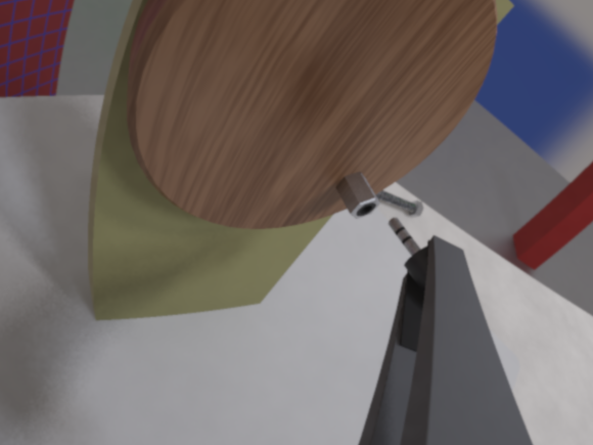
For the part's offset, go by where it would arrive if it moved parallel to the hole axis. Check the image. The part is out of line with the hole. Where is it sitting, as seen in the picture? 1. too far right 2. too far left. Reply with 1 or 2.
1

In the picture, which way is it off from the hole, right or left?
right

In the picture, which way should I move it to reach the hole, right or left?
left

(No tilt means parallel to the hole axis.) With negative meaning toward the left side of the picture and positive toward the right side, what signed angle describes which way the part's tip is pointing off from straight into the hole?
-4°

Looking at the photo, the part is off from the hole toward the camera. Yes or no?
No
